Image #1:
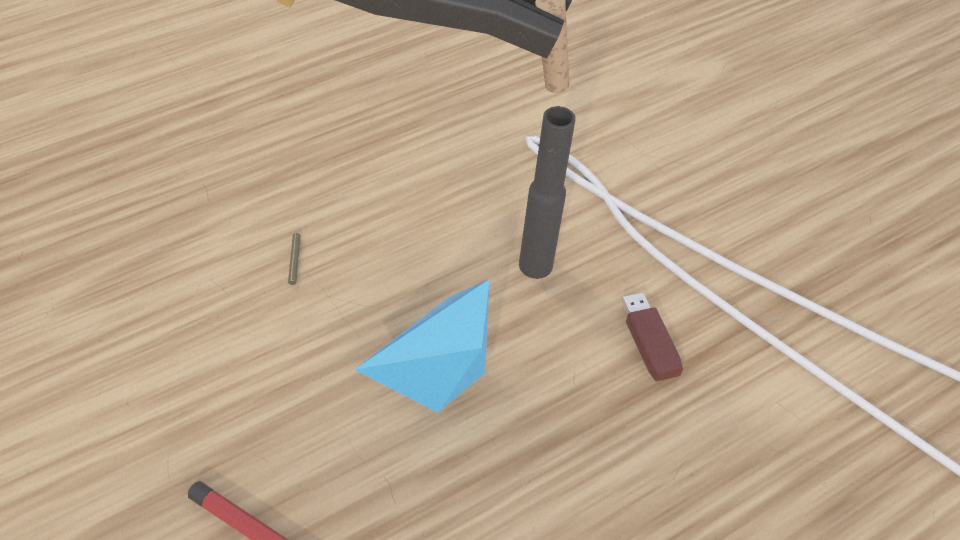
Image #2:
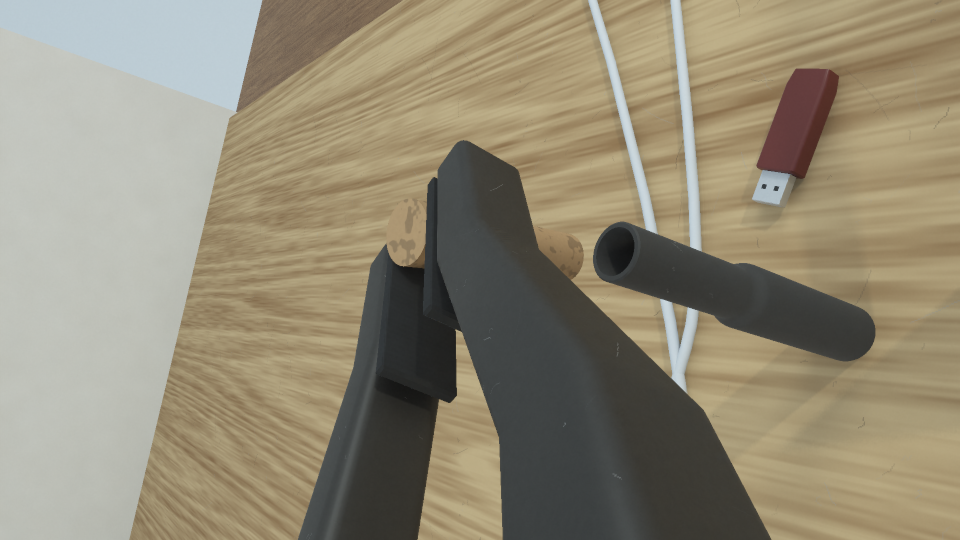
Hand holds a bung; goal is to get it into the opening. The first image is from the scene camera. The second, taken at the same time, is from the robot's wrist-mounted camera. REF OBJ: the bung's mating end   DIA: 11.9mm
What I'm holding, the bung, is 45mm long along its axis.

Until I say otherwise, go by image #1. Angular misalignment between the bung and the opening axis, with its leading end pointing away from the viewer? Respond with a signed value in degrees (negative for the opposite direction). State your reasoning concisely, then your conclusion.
Leading end at x=557, y=84
30 mm back along its center line: x=552, y=31
If it were straight, that would be at x=565, y=32
The difference has a component of 0.9 px away from the viewer
At about 1.47 px/mm, that's 0.9 / 1.47 = 0.6 mm
Its tail end leans asin(0.6 / 30) = 1° that way, so its leading end points toward the viewer
Answer: -1

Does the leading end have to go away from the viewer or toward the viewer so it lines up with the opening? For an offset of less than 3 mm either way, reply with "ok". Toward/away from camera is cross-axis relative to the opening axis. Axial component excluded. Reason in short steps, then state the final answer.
Image #1: leading end at x=557, y=84, opening at x=559, y=116
Image #2: leading end at x=564, y=257, opening at x=614, y=251
Let g be the gap along the axis, d the offset away from image #1's camera, and s the offset to the right in image #1
s ≈ -3.3 mm
In image #1 it looks 14.1 mm out along the axis: 0.73 g + 0.68 d = 14.1
In image #2 it looks 5.1 mm across the axis (down is positive): 0.91 d - 0.41 s = 5.1
Solving: g = 15.5 mm, d = 4.1 mm
Answer: toward

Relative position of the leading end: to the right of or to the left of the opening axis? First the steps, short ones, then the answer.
Leading end at x=557, y=84, opening at x=559, y=116
Gap along the axis ≈ 15.4 mm
Pushed straight in, it lands at x=553, y=109
Its miss has a component of 7.0 px to the left
Scale that way ≈ 2.14 px/mm
Offset = 7.0 / 2.14 = 3.3 mm
Answer: left
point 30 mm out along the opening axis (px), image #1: x=567, y=67
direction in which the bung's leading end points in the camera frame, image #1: [0.13, 0.65, 0.75]
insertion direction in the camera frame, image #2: [0.79, 0.23, 0.57]
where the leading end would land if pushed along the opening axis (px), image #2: x=610, y=272

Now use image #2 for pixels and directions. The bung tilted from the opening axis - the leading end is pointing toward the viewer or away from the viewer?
away

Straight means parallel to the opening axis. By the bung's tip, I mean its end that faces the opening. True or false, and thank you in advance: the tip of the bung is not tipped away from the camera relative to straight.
False
